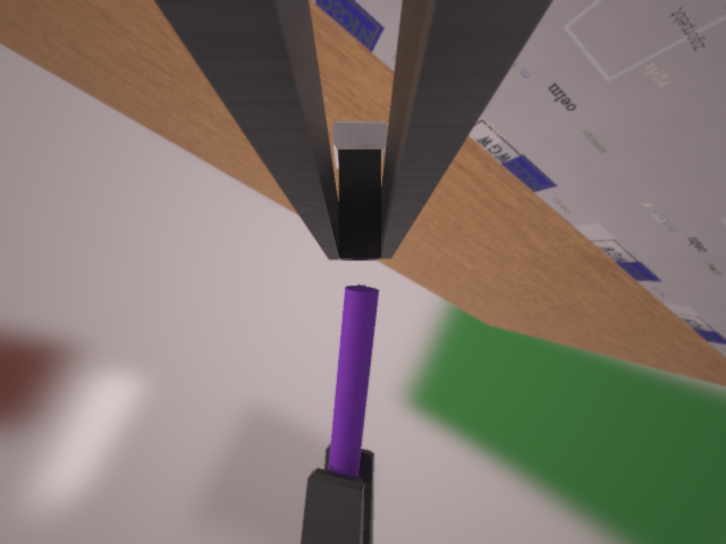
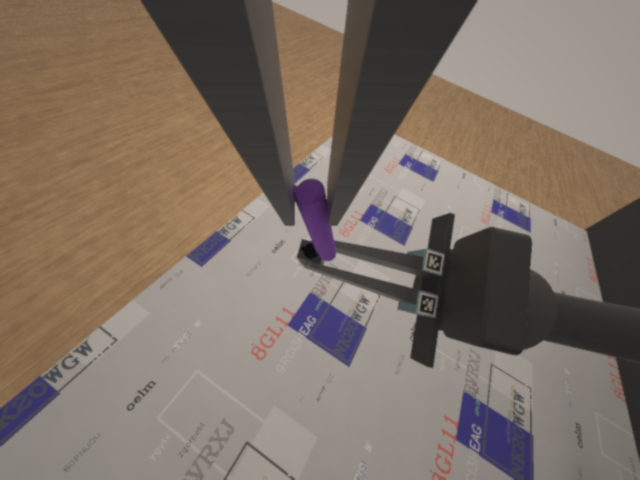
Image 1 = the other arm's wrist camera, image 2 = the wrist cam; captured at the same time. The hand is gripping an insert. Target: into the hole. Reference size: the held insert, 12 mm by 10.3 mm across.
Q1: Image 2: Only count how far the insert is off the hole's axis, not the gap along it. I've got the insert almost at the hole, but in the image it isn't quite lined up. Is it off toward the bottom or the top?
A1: bottom
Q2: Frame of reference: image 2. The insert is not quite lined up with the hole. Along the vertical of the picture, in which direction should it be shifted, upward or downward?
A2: Upward
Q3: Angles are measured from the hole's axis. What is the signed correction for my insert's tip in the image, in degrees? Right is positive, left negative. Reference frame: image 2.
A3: -6°
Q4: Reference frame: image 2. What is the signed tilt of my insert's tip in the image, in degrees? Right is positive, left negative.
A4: 6°
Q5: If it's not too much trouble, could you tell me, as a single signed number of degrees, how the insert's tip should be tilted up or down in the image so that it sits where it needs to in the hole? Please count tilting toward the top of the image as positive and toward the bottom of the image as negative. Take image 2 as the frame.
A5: +8°
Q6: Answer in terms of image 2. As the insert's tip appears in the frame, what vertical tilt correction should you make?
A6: Tip tilted up
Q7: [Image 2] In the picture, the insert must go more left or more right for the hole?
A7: More left
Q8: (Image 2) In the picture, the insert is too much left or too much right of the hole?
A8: Too much right
